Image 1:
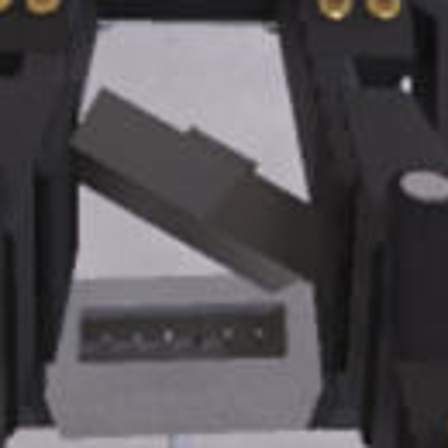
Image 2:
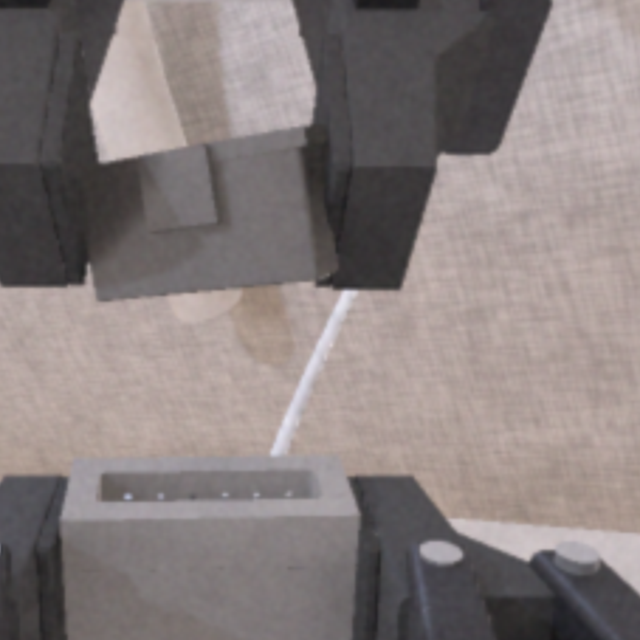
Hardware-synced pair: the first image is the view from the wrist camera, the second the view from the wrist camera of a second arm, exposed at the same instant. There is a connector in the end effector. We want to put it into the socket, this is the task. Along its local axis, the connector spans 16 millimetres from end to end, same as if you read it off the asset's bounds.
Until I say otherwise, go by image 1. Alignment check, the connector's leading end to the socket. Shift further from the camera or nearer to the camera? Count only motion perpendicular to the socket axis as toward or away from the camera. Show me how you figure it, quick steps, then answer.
Image 1: leading end at (181, 210), socket at (183, 332)
Image 2: leading end at (212, 287), socket at (208, 485)
Let g be the gap along the axis, d the offset away from image 1's camera, and s the offset to the right in image 1
s ≈ -0.3 mm
In image 1 it looks 13.2 mm out along the axis: 0.28 g + 0.96 d = 13.2
In image 2 it looks 22.0 mm out along the axis: 0.86 g - 0.51 d - 0.01 s = 22.0
Solving: g = 28.8 mm, d = 5.4 mm
Answer: Nearer
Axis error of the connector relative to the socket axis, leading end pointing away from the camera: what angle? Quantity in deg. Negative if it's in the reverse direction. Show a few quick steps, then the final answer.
Leading end at (181, 210)
10 mm back along its center line: (196, 193)
If it were straight, that would be at (181, 175)
The difference has a component of 16.8 px nearer to the camera
At about 8.67 px/mm, that's 16.8 / 8.67 = 1.9 mm
Its tail end leans asin(1.9 / 10) = 11° that way, so its leading end points further from the camera
Answer: 11
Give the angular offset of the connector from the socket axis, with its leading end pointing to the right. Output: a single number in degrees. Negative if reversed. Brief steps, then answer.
Leading end at (181, 210)
10 mm back along its center line: (196, 193)
If it were straight, that would be at (181, 175)
The difference has a component of 14.6 px to the right
At about 8.93 px/mm, that's 14.6 / 8.93 = 1.6 mm
Its tail end leans asin(1.6 / 10) = 9° that way, so its leading end points to the left
Answer: -9
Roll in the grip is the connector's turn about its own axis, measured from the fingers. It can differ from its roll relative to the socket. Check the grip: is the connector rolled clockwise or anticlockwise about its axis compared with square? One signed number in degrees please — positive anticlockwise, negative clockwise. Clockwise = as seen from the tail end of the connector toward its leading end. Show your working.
Across its leading end, its midline runs from (79, 151) to (286, 269)
Square in the fingers, that would run from (63, 202) to (296, 217)
So it's rolled about 25° clockwise
Answer: -25
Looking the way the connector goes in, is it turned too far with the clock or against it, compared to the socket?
With it
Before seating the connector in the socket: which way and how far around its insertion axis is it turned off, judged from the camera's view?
clockwise 28°
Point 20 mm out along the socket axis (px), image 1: (183, 282)
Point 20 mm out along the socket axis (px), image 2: (209, 341)
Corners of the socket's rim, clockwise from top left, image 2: (99, 472), (314, 469), (323, 498), (95, 502)
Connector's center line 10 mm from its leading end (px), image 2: (198, 199)
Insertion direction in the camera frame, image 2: [0.00, 0.95, 0.32]
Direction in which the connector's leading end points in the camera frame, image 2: [0.16, 0.98, 0.13]
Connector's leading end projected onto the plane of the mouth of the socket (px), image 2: (211, 508)
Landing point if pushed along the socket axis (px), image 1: (181, 290)
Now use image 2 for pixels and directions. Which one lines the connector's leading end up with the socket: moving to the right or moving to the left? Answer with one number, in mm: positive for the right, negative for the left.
-0.4
